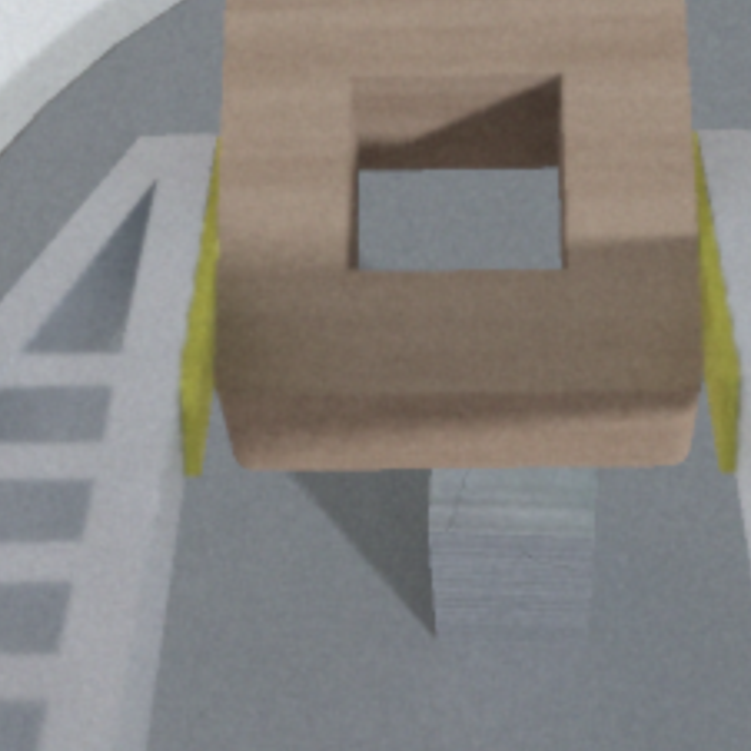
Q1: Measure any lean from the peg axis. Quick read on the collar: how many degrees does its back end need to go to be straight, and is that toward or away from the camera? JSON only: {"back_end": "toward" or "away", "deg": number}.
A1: {"back_end": "away", "deg": 3}

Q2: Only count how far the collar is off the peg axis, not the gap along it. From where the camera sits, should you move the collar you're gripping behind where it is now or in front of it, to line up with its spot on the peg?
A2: In front

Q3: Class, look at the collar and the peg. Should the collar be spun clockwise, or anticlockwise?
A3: clockwise

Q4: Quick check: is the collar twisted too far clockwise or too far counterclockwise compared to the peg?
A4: counterclockwise

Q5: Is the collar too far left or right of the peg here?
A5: left

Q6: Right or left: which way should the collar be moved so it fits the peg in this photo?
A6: right

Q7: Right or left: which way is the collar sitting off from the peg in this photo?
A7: left
